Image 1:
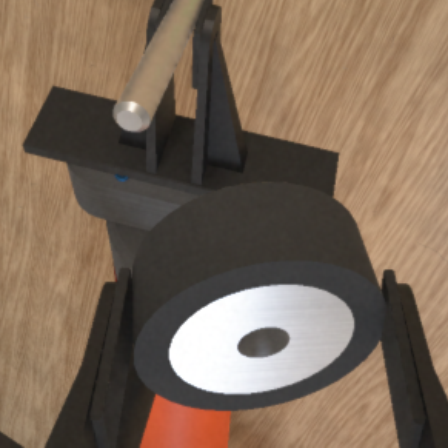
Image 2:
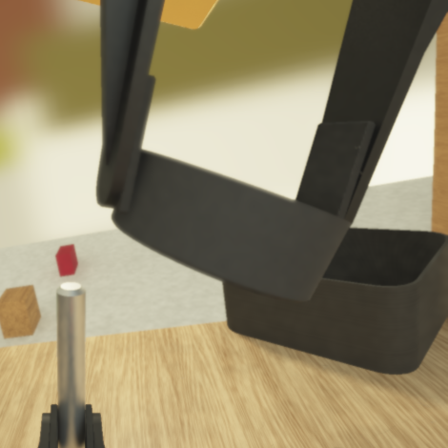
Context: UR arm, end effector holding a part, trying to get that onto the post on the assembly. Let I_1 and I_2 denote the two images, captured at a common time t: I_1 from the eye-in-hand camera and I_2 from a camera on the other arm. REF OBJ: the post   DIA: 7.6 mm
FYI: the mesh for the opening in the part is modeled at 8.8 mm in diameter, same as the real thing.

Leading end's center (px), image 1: (248, 258)
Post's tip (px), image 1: (129, 120)
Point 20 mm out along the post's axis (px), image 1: (89, 200)
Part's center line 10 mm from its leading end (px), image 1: (257, 309)
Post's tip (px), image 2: (70, 286)
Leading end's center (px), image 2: (202, 254)
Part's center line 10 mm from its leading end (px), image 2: (222, 210)
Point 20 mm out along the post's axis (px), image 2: (70, 208)
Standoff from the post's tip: 13 mm
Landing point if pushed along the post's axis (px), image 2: (198, 309)
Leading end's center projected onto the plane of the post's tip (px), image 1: (259, 205)
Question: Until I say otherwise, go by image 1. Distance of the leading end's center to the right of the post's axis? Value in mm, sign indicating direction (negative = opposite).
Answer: 30
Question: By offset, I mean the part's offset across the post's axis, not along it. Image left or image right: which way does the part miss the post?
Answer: Image right
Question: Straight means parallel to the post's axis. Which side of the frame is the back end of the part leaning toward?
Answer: Right
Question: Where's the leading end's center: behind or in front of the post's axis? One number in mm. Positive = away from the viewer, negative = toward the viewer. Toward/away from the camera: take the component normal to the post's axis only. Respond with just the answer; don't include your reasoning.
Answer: 10
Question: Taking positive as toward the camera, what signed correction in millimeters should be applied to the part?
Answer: +10 mm
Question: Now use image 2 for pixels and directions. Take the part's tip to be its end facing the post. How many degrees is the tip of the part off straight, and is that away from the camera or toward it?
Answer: 4°, toward the camera
